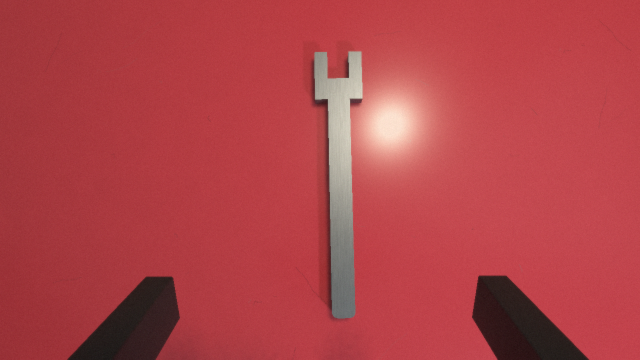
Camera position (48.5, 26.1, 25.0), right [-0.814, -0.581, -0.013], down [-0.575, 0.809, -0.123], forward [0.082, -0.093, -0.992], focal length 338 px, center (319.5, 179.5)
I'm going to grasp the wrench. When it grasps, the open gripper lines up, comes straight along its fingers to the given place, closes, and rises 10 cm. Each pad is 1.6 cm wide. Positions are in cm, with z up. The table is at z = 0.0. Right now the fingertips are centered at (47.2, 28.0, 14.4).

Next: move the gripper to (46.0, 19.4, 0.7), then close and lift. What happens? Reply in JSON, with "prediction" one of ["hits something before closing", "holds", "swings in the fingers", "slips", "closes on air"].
{"prediction": "hits something before closing"}
